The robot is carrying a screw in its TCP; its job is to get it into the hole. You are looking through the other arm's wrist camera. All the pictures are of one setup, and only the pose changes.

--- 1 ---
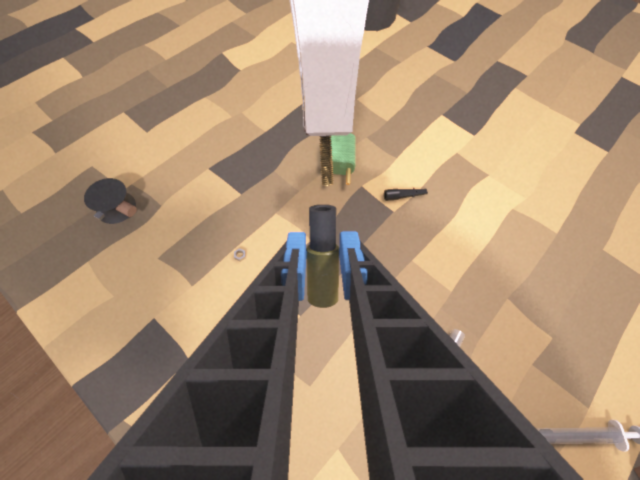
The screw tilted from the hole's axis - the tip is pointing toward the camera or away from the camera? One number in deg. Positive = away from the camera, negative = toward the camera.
-2

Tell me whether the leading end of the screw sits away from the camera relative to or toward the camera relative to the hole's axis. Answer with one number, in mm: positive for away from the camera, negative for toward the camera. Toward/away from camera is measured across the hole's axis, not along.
0.2

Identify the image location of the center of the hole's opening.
(322, 208)

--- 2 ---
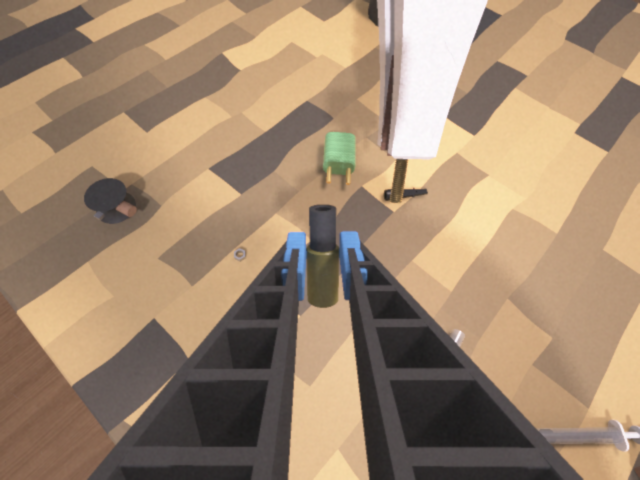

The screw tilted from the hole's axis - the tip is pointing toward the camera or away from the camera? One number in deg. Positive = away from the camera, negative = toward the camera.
2

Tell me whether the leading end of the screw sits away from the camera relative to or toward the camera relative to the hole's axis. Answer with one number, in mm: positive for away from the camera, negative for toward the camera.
4.9

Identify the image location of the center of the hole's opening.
(322, 208)

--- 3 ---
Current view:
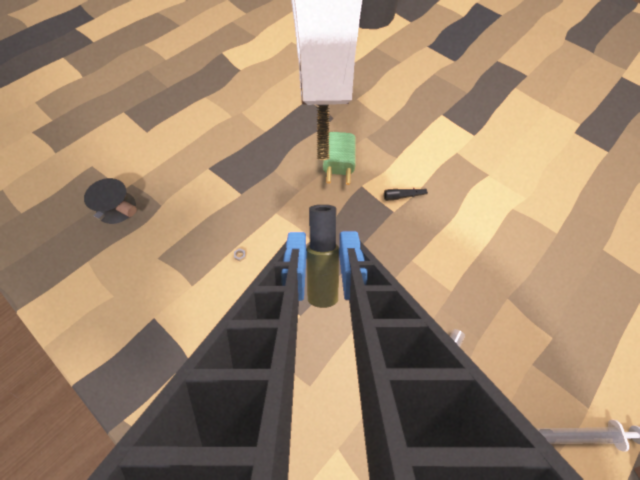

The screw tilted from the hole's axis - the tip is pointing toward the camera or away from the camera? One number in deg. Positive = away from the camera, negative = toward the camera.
1

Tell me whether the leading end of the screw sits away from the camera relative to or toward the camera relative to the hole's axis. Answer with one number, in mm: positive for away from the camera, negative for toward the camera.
-1.5

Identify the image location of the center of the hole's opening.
(322, 208)

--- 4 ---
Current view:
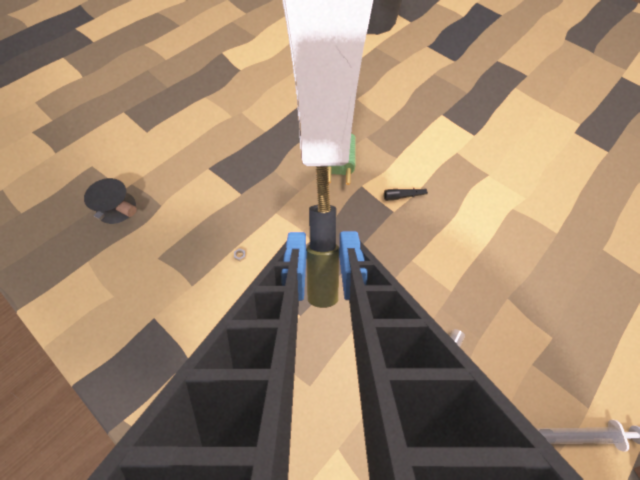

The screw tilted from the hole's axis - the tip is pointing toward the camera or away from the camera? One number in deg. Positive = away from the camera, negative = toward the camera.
-3

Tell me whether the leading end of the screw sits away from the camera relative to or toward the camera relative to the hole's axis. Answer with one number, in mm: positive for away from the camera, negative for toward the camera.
-4.5

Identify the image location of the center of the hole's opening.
(322, 208)

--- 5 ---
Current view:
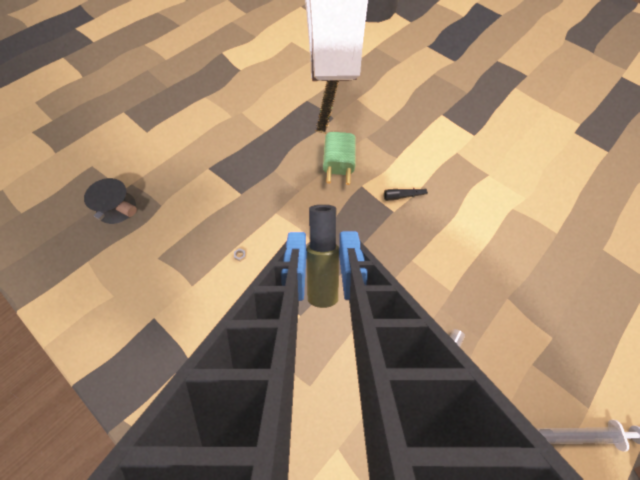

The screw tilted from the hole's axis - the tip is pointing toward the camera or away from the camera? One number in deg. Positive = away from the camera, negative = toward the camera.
-8

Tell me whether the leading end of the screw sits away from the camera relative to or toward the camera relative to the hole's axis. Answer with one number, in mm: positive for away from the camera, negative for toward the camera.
7.4

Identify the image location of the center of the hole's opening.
(322, 208)

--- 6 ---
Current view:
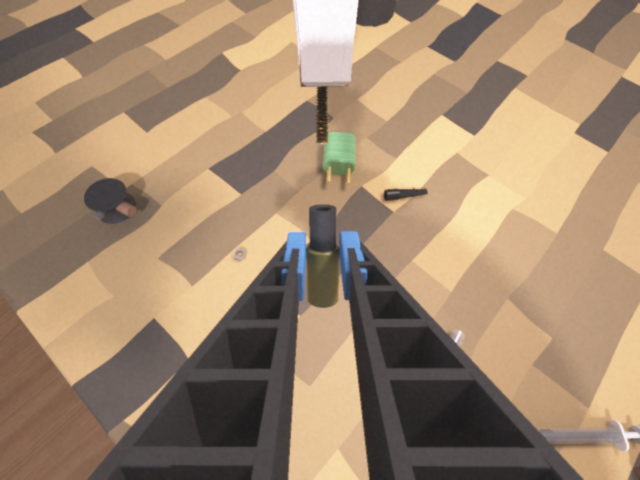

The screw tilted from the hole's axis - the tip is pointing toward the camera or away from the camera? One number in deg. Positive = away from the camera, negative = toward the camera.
0

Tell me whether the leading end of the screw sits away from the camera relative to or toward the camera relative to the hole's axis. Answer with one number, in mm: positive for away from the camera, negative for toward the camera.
0.1

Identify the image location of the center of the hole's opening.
(322, 208)
